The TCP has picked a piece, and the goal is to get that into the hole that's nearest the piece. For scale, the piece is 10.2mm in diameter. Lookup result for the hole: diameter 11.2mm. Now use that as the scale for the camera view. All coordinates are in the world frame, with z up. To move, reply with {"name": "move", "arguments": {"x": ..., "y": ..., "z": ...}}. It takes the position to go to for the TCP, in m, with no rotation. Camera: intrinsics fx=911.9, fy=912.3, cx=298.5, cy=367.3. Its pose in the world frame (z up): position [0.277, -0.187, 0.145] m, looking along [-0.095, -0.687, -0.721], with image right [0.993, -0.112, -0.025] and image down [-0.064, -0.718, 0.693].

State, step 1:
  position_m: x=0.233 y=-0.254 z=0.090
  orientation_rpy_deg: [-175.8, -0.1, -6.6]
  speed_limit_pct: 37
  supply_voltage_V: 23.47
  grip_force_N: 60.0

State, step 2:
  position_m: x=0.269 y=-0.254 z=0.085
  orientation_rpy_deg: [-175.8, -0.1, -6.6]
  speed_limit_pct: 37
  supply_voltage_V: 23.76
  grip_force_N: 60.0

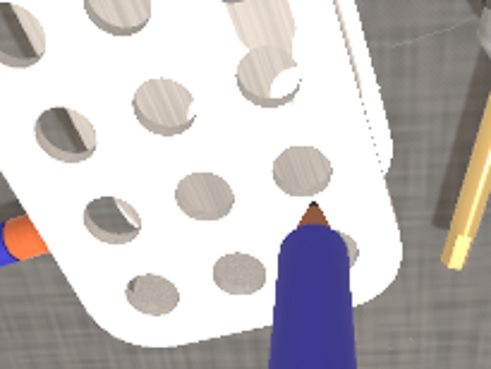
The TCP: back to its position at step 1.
{"name": "move", "arguments": {"x": 0.233, "y": -0.254, "z": 0.090}}
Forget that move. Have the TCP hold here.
{"name": "move", "arguments": {"x": 0.269, "y": -0.254, "z": 0.085}}
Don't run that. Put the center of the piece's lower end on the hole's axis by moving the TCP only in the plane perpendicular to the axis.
{"name": "move", "arguments": {"x": 0.266, "y": -0.259, "z": 0.085}}
